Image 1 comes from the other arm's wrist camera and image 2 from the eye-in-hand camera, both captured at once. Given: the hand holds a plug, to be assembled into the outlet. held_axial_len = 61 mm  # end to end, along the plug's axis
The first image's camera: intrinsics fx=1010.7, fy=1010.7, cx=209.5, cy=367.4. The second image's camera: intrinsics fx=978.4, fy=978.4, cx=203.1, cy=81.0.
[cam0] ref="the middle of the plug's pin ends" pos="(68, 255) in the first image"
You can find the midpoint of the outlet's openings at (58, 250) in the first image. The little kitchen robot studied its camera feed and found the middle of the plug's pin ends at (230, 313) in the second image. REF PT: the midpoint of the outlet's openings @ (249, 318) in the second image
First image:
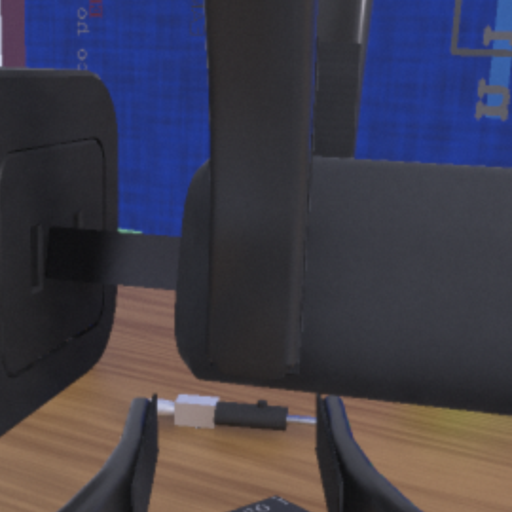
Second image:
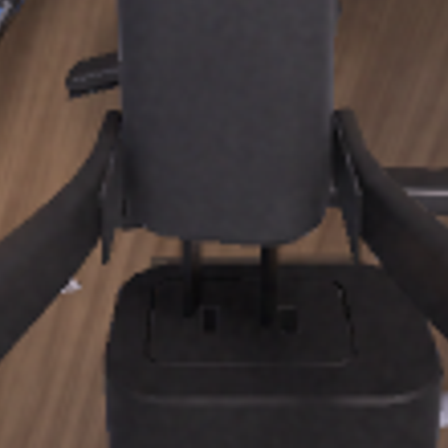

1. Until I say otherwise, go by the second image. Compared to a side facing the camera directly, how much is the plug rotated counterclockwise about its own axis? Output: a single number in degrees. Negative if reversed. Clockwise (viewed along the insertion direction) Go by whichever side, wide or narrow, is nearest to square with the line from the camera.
-13

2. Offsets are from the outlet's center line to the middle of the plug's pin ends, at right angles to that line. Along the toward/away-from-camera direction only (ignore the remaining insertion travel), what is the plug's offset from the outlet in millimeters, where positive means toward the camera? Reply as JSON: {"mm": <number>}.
{"mm": -1.1}

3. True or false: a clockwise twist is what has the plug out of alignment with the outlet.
True

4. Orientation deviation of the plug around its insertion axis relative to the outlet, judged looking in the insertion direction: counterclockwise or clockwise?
clockwise

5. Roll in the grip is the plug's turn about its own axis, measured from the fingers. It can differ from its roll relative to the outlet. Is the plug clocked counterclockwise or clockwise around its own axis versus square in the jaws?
clockwise
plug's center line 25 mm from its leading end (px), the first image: (260, 271)
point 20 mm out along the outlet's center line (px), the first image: (213, 263)
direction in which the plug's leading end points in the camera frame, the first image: [-0.96, -0.11, 0.24]
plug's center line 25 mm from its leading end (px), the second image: (229, 170)
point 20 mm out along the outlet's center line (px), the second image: (248, 204)
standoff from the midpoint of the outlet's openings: 0.2 mm
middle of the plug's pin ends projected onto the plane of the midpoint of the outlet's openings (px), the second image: (230, 314)
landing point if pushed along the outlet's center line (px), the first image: (67, 255)

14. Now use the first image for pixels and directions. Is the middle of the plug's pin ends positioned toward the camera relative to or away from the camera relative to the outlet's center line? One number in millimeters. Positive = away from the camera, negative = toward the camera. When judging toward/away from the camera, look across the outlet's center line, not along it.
3.1

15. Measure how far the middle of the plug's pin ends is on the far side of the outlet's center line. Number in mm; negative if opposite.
3.1
